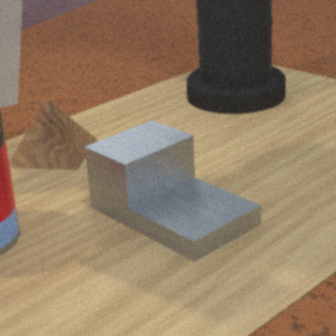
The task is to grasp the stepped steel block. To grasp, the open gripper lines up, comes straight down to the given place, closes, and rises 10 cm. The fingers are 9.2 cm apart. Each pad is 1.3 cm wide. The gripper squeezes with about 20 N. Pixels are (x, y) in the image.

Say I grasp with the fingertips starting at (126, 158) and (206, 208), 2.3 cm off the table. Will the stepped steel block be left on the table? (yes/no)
no
